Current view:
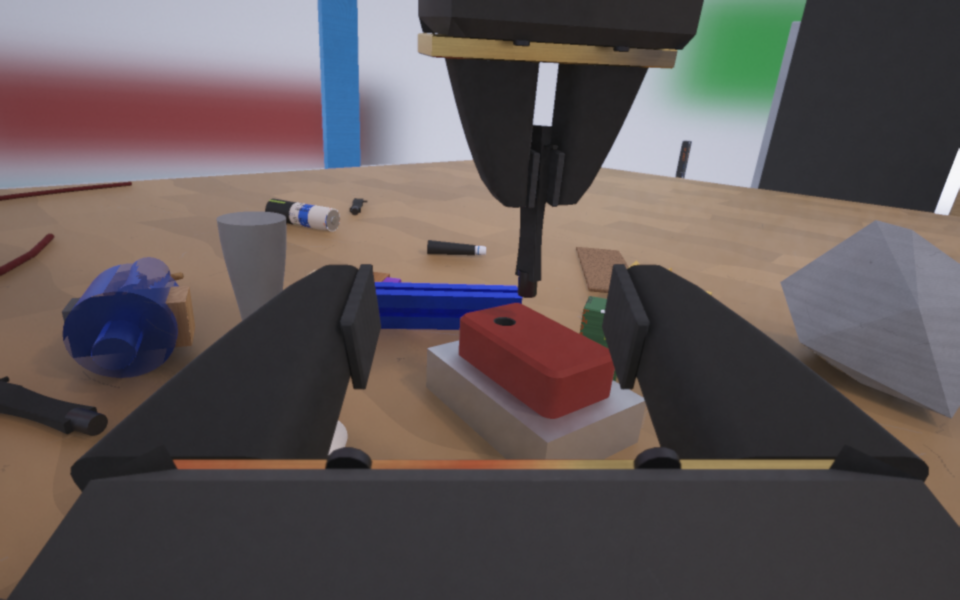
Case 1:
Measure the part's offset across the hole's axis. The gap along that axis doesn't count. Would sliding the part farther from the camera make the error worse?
Yes

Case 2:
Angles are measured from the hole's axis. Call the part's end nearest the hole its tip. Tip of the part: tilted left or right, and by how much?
Right by 2.3°

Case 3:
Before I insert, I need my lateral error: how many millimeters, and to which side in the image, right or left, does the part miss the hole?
8 mm, right

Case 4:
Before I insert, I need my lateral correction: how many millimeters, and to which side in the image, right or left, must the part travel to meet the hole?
8 mm, left

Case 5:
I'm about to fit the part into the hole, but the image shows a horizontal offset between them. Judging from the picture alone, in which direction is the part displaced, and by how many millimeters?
Right, 8 mm.
